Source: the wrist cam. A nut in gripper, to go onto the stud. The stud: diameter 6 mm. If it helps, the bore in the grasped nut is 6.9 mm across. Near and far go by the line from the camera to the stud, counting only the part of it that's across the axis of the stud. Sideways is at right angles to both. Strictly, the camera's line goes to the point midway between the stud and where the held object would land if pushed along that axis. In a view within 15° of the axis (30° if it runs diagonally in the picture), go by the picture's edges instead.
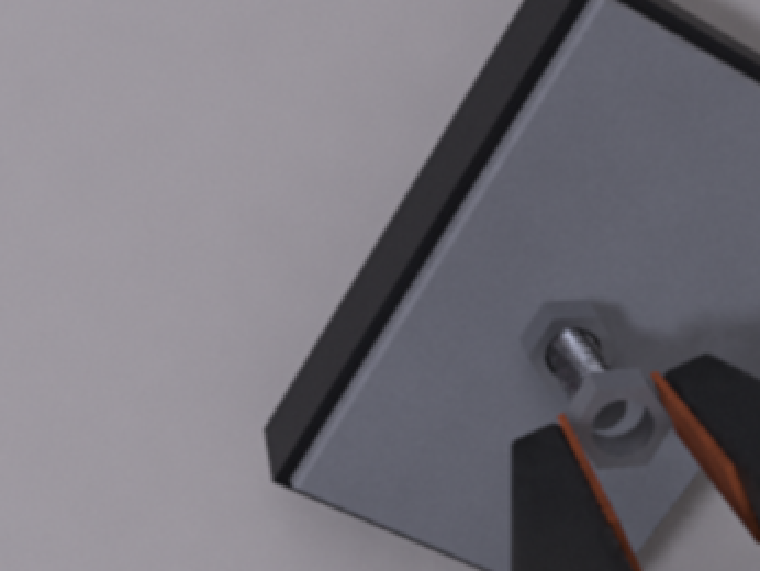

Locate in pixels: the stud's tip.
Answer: [602, 409]

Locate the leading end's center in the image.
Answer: [613, 408]

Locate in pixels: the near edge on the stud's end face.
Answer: [592, 390]

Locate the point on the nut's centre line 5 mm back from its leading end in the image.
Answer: [622, 427]

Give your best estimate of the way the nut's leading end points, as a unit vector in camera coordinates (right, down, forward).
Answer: [-0.05, -0.44, 0.90]

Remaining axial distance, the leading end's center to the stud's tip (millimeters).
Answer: 2.7 mm

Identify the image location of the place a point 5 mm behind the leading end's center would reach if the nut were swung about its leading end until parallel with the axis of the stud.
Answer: [625, 430]

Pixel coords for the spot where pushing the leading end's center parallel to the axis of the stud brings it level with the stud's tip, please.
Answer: [607, 396]

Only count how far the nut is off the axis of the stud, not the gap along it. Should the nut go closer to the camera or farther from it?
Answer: Farther

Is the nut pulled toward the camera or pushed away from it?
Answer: pulled

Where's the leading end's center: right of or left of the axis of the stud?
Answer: Right

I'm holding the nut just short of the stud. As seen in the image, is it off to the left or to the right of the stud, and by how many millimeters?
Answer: To the right, 1.1 mm

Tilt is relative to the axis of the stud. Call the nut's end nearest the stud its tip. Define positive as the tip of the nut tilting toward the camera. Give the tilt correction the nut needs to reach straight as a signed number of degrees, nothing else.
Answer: 5.5

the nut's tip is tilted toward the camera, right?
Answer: no
